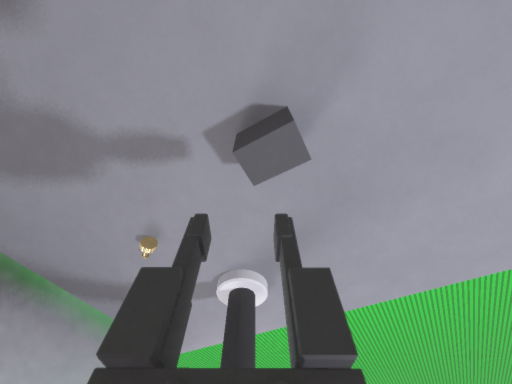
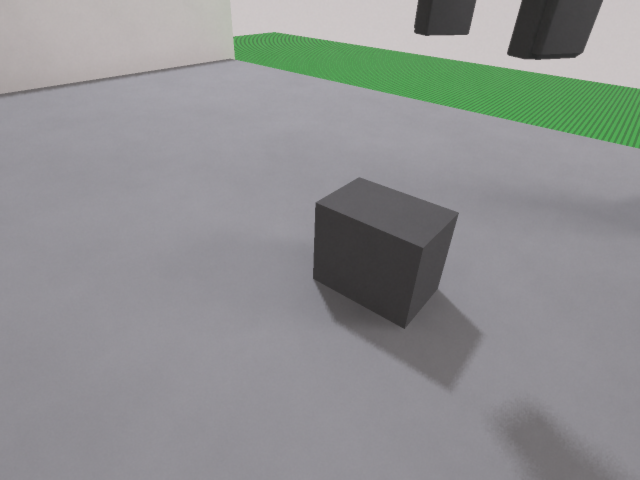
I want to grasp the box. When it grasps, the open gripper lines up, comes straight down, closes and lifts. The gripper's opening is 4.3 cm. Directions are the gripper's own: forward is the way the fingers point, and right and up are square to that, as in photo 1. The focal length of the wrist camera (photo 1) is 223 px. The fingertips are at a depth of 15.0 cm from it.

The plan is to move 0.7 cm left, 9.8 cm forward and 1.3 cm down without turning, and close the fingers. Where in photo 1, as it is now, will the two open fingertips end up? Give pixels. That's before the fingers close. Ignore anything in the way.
(221, 173) and (261, 173)

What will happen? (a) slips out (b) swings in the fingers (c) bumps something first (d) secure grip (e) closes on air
c
